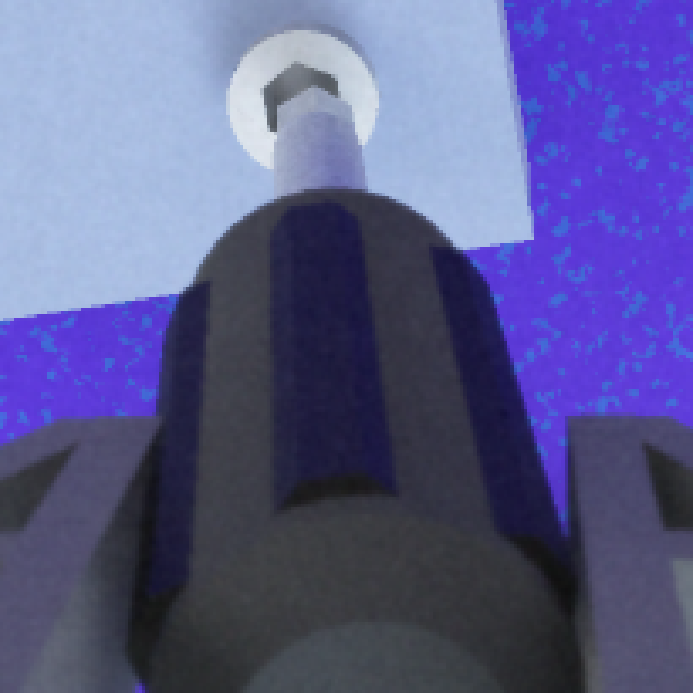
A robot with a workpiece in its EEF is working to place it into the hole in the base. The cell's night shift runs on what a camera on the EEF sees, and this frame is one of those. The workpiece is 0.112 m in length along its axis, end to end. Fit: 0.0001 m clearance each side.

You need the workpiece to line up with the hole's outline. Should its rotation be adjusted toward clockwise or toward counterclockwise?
It should be adjusted toward counterclockwise.
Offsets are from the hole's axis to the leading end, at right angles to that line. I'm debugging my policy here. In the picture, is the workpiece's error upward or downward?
Downward
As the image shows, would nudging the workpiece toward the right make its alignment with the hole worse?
Yes
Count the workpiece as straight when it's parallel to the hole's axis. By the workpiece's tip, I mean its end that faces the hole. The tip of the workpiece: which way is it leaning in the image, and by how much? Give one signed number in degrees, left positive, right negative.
4.5°
